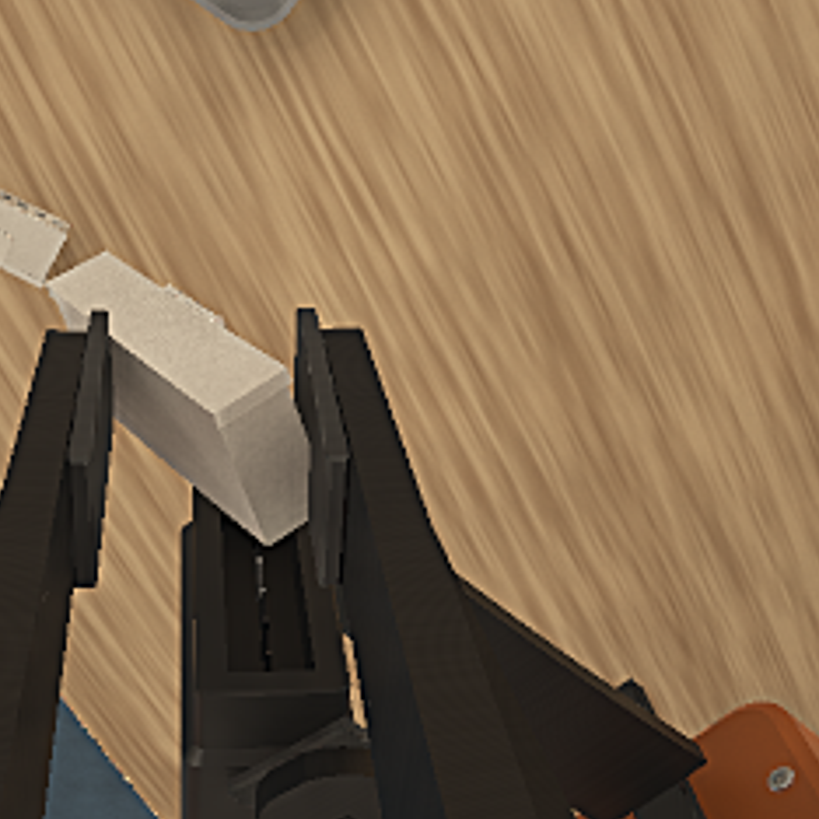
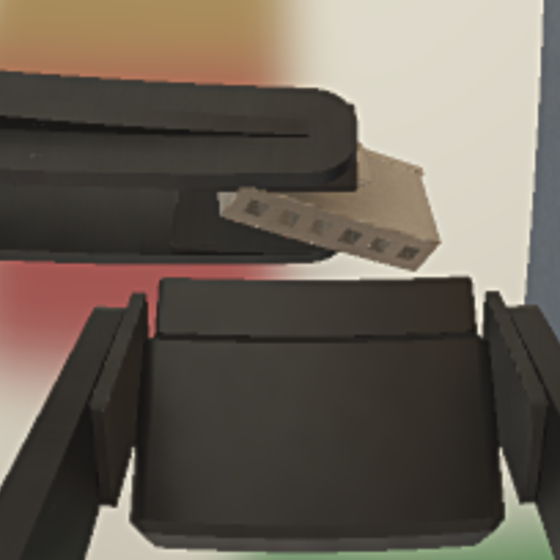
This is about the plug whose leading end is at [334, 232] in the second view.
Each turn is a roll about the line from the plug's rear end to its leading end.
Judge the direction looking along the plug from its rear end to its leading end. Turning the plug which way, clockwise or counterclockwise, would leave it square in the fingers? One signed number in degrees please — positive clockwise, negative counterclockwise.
31
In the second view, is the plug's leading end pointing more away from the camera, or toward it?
toward
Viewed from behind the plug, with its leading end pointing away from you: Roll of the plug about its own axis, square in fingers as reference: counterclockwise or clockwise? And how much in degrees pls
counterclockwise, 31°
